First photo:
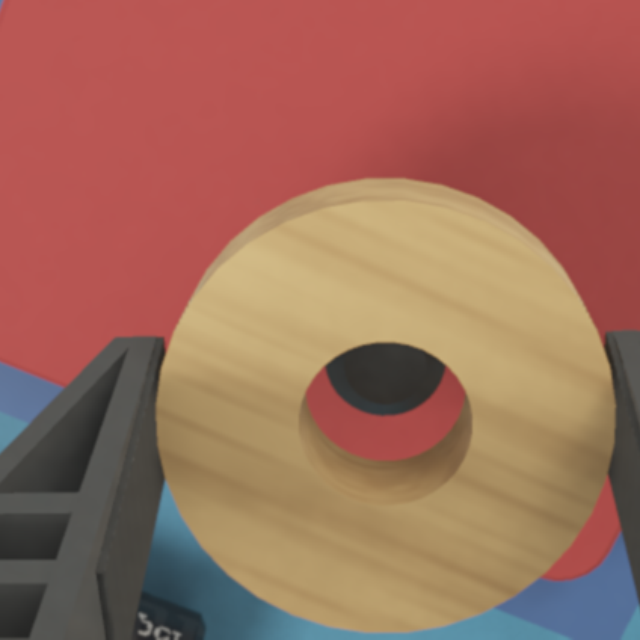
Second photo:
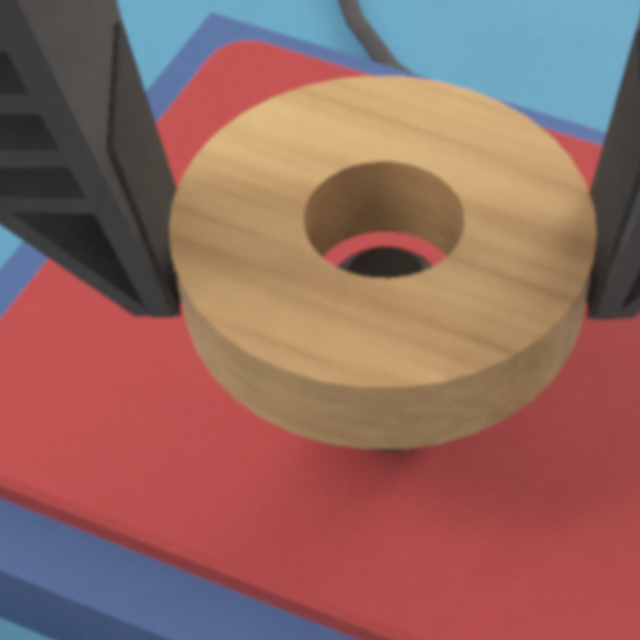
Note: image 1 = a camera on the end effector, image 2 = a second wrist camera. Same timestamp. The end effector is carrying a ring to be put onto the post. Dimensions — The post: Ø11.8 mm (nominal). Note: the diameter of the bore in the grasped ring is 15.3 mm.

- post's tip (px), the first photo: (385, 365)
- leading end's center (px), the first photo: (385, 385)
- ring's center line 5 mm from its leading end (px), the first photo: (385, 405)
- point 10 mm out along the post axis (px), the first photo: (385, 404)
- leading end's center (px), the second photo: (385, 287)
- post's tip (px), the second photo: (385, 274)
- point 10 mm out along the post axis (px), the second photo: (384, 201)
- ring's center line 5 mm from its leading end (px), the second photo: (384, 252)
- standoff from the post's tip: 0 mm
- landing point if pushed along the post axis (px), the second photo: (385, 288)
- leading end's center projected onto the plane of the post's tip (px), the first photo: (385, 384)

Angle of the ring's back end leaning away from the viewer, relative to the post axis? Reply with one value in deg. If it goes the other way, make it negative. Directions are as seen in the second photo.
0

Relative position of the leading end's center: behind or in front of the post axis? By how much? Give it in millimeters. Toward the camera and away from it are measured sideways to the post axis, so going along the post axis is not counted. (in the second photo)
in front, 2 mm

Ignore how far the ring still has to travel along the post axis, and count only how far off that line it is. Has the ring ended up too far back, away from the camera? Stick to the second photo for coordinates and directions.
No
